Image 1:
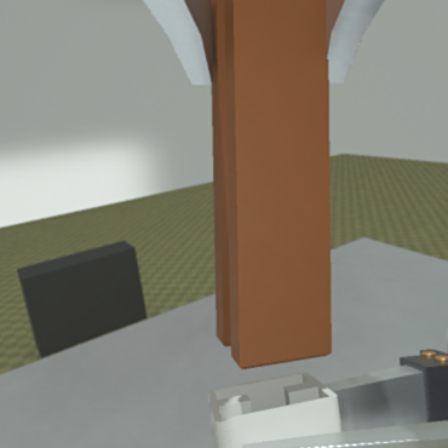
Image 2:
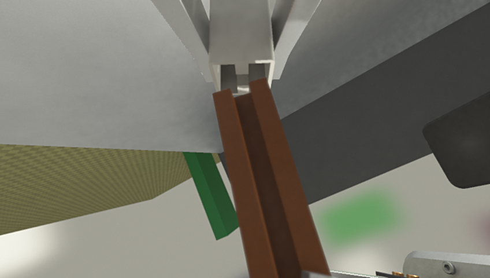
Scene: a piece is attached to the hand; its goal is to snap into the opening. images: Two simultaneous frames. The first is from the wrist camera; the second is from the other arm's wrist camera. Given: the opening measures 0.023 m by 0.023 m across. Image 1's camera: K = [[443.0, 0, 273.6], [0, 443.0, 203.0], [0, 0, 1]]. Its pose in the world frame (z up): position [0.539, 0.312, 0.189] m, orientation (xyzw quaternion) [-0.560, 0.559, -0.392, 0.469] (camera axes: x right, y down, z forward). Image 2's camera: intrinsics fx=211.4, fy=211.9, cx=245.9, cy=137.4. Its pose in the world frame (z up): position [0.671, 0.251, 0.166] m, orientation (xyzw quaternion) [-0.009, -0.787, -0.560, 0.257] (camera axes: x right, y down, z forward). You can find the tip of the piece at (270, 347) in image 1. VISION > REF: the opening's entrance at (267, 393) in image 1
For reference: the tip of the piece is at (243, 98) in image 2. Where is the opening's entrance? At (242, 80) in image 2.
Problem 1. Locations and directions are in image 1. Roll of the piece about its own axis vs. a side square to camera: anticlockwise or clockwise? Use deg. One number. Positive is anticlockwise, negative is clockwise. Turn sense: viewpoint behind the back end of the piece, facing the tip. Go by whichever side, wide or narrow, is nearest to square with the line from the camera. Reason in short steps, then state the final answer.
Across its tip, its midline runs from (230, 353) to (308, 341)
Square to the camera, that would run from (229, 348) to (312, 346)
So it's rolled about 20° anticlockwise
Answer: 20

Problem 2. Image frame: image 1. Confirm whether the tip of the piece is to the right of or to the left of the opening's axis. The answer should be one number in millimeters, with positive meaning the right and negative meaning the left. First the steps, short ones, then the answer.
Tip at (270, 347), opening at (267, 393)
Gap along the axis ≈ 10.1 mm
Pushed straight in, it lands at (276, 391)
Its miss has a component of 9.1 px to the right
Scale that way ≈ 4.3 px/mm
Offset = 9.1 / 4.3 = 2.1 mm
Answer: 2.1

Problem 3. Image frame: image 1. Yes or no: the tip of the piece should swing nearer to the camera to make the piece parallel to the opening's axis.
yes

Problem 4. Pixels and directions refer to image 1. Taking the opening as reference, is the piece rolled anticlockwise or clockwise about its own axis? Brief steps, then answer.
Across its tip, its midline runs from (230, 353) to (308, 341)
Matched to the opening, that would run from (229, 351) to (310, 343)
So it's rolled about 8° anticlockwise
Answer: anticlockwise

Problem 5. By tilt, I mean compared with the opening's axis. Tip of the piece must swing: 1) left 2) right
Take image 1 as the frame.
2

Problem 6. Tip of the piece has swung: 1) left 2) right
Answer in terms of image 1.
1

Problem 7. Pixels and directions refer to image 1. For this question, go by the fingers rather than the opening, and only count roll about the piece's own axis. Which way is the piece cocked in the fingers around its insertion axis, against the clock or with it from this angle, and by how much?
Against the clock, 21°

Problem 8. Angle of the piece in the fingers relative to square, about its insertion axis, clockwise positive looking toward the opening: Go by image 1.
-21°

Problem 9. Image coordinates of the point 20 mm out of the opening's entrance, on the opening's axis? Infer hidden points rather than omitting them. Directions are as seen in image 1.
(256, 306)

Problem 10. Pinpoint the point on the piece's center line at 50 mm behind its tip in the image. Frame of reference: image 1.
(267, 134)

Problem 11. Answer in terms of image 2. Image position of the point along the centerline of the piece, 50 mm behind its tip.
(276, 222)

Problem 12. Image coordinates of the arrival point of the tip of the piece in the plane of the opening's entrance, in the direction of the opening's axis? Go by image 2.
(242, 77)

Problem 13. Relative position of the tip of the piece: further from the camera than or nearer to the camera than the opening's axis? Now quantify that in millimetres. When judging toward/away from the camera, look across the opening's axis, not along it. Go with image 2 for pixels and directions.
nearer, 2.1 mm

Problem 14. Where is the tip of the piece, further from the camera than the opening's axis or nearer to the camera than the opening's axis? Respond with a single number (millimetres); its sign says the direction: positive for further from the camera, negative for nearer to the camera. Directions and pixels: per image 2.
-2.1
